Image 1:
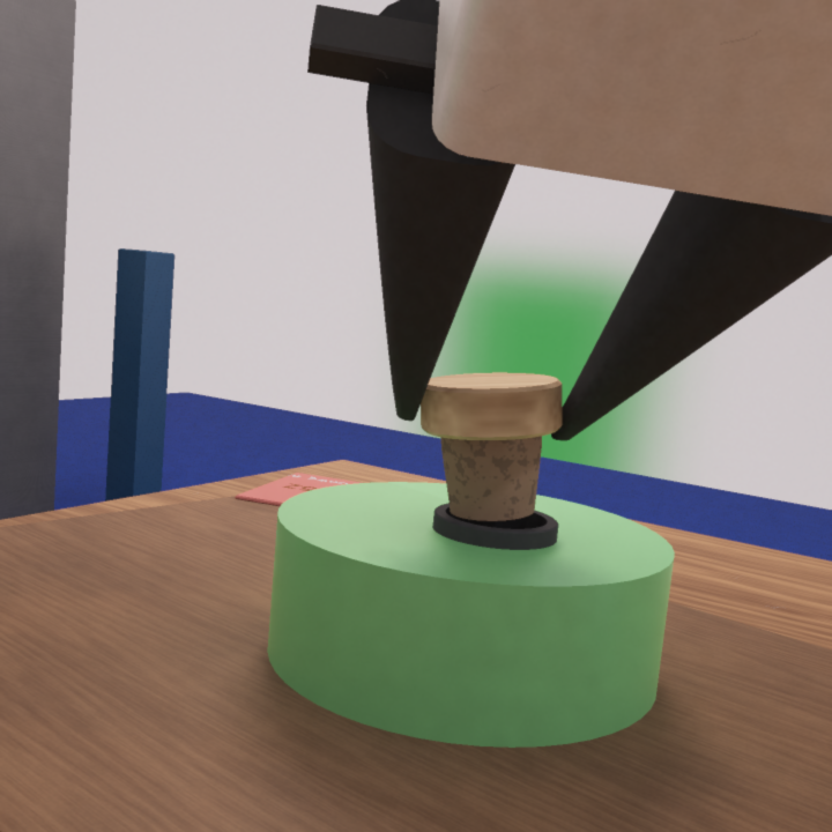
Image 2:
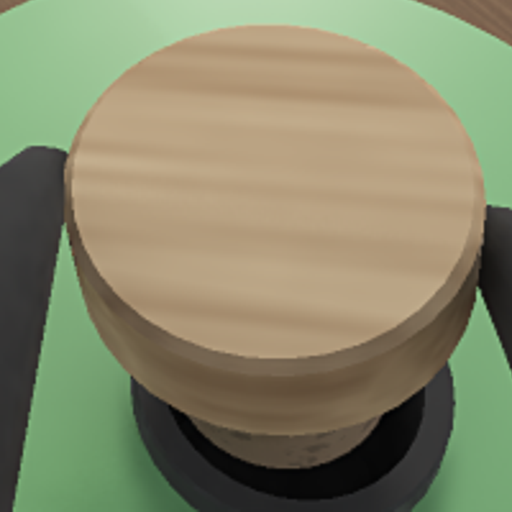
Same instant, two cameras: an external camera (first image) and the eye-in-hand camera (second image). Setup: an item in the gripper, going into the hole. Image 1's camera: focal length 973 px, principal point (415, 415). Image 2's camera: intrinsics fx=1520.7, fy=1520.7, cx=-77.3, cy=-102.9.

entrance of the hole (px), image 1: (496, 515)
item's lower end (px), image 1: (492, 510)
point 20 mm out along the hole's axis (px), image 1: (503, 441)
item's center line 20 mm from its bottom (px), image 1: (491, 435)
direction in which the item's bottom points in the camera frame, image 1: [0.03, 0.99, 0.15]
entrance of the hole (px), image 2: (290, 372)
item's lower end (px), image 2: (279, 364)
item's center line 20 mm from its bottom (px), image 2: (272, 264)
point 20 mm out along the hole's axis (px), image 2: (309, 273)
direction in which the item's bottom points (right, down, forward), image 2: [0.20, 0.69, 0.69]
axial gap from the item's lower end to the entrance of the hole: 1 mm
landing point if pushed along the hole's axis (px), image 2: (278, 371)
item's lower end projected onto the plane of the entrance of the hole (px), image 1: (491, 515)

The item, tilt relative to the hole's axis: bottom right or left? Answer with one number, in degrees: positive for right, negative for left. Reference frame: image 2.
+7

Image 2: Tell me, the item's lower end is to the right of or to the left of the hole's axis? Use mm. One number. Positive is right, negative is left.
-1

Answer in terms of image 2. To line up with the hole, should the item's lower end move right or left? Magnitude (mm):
1 mm right

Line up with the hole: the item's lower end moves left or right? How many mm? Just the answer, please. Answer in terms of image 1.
1 mm right
